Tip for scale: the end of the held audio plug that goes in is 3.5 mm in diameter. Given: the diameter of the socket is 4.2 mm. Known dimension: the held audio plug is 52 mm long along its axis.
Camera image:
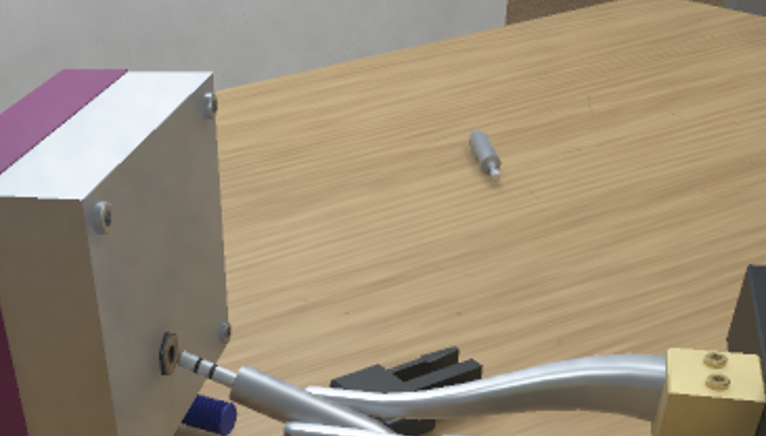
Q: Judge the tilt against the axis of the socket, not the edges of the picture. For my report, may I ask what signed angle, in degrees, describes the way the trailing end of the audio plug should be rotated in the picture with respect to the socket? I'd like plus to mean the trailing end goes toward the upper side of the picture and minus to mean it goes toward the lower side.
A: +17°

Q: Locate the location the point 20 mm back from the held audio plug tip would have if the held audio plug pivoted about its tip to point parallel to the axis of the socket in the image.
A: [267, 366]

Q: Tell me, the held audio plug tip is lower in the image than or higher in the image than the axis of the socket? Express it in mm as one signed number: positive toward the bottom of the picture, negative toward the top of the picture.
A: 0.6

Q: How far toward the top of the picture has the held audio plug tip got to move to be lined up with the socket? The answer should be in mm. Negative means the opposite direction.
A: 0.6

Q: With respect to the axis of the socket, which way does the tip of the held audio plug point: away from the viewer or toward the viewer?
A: toward

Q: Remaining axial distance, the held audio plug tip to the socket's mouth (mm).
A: 0.7 mm

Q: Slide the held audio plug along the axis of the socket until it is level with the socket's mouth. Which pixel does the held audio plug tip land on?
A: [176, 357]

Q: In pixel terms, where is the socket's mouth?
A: [171, 354]

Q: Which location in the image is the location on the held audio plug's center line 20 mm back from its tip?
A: [262, 393]

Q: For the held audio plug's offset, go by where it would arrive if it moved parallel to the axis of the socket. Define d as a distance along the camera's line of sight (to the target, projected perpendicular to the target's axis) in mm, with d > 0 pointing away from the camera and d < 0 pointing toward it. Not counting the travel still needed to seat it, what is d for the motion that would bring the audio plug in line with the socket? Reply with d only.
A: -3.7
